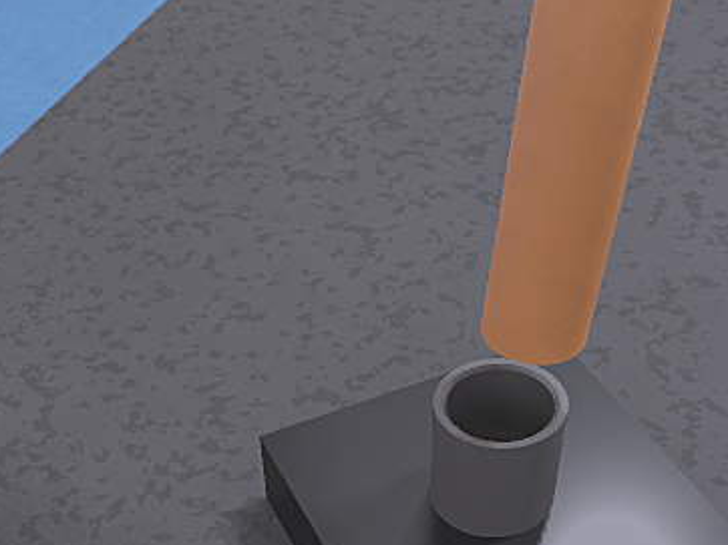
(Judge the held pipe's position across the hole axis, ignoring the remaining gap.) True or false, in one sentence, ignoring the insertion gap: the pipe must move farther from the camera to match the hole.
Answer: False, it must not move farther from the camera.
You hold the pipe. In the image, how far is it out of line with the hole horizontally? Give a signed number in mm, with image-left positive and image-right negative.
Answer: -4.3 mm
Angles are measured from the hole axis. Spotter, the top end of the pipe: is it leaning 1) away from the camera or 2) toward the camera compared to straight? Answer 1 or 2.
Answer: 1
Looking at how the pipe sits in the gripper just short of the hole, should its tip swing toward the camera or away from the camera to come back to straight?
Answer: Its tip should swing 2° away from the camera.
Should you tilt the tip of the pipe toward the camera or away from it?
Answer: away
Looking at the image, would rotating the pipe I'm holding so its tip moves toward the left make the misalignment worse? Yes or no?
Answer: Yes
